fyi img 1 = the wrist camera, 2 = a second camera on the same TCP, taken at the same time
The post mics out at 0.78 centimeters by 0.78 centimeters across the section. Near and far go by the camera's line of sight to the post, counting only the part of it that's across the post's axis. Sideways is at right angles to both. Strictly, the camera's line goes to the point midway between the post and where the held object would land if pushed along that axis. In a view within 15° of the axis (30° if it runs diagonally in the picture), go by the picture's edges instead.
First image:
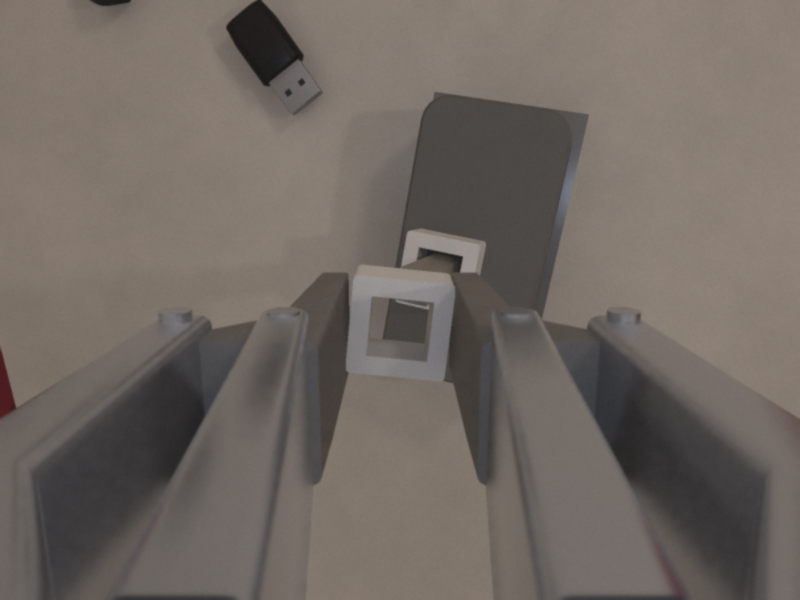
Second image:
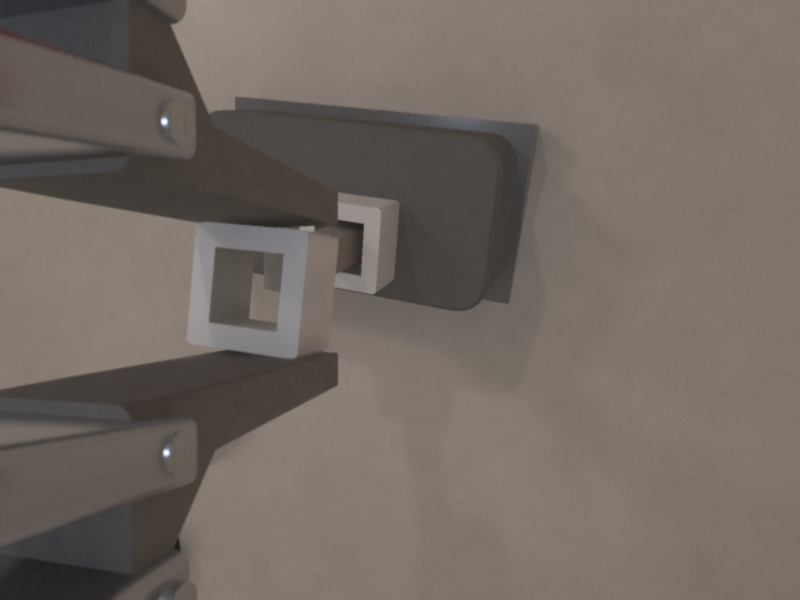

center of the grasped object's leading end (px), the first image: x=399, y=313
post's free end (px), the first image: x=412, y=287
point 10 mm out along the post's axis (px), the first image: x=401, y=293
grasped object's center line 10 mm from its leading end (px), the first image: x=399, y=325
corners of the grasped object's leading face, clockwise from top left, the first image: x=358, y=263, x=451, y=273, x=440, y=362, x=349, y=353
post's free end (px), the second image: x=281, y=273
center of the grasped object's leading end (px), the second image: x=282, y=288
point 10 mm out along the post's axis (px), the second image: x=253, y=286
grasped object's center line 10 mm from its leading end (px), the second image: x=254, y=288
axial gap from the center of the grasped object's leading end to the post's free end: 8.2 mm
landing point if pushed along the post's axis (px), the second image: x=304, y=277
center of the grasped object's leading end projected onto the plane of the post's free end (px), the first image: x=409, y=307
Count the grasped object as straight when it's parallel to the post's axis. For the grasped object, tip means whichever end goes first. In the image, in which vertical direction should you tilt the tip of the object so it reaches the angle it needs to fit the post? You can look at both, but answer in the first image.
Down
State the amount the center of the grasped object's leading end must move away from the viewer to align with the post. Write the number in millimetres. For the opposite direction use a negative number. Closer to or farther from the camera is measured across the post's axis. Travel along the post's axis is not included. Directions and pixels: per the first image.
-3.4
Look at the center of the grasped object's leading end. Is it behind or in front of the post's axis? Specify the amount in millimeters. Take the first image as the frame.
behind, 3.4 mm
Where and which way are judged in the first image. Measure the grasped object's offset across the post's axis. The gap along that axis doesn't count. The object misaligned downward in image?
Yes
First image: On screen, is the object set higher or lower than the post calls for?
lower
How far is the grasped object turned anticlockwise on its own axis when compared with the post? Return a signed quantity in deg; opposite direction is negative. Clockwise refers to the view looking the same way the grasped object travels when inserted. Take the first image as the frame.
3.8
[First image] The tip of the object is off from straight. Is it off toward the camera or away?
away
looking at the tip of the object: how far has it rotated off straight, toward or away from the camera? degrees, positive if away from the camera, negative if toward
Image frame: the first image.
+11.3°
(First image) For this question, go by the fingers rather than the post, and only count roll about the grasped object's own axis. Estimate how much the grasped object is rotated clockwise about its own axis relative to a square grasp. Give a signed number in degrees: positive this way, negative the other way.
6.0
